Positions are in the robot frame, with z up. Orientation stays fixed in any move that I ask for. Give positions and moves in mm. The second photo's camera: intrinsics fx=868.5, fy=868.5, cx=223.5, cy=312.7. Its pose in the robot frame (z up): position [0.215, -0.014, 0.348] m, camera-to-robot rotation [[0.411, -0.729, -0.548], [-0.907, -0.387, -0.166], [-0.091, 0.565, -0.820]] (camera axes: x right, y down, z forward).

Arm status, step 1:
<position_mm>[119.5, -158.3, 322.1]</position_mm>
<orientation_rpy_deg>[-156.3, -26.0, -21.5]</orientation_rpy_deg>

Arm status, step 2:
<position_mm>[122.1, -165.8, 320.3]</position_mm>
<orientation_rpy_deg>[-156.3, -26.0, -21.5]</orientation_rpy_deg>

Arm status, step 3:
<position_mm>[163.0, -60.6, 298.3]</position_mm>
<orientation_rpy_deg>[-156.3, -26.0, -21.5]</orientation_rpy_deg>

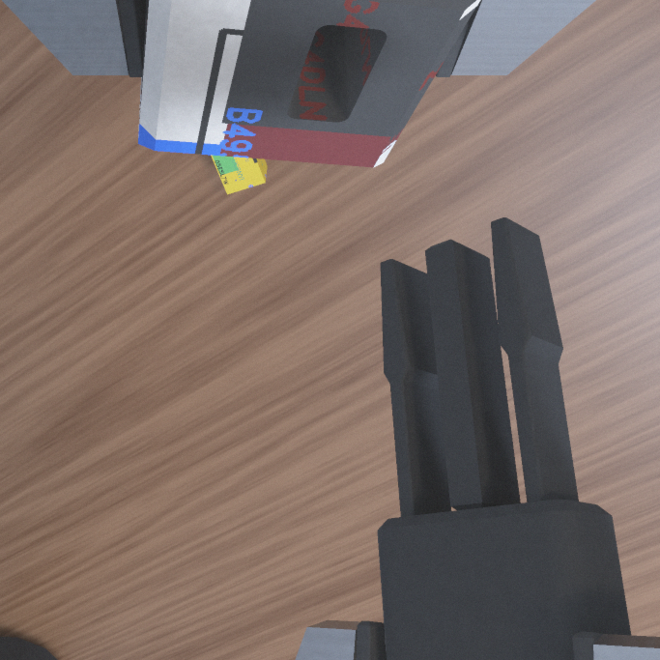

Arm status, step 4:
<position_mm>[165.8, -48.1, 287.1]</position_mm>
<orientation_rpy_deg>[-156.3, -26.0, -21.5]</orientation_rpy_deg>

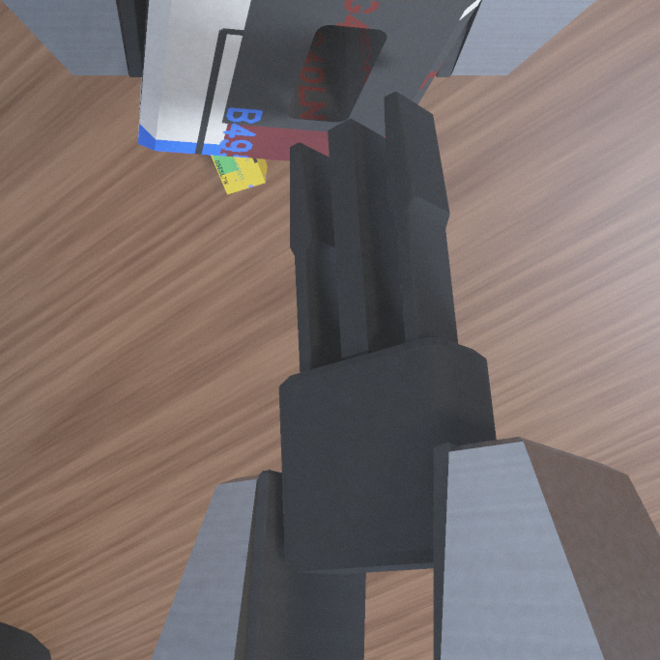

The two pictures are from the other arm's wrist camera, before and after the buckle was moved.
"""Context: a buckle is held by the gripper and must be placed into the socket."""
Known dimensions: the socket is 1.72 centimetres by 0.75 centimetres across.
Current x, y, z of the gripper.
[165.8, -48.1, 287.1]
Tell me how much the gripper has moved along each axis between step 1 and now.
[46.3, 110.2, -35.0]
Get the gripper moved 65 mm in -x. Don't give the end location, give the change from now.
[-65.0, 0.0, 0.0]
